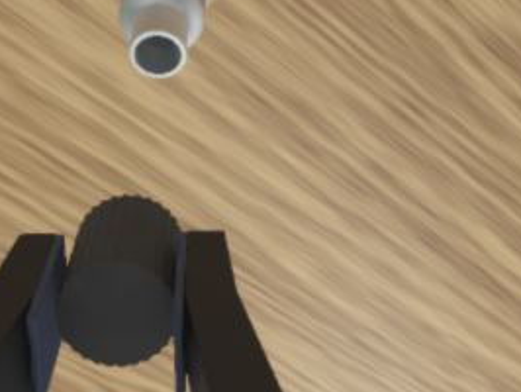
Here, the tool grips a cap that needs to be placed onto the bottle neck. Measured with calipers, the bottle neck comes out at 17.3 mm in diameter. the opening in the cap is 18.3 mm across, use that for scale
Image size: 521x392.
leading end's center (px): (130, 242)
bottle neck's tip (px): (157, 55)
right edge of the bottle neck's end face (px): (186, 58)
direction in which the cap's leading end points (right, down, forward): [-0.02, -0.29, 0.96]
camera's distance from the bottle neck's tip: 24.5 cm
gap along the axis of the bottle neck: 73 mm
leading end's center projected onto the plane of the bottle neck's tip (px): (151, 54)
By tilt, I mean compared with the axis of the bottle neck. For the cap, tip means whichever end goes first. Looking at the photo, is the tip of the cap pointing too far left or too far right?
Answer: It's pointing too far right.
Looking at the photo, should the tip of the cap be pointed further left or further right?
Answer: It should be pointed further left.
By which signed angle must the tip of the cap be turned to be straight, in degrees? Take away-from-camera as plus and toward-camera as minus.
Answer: -17°
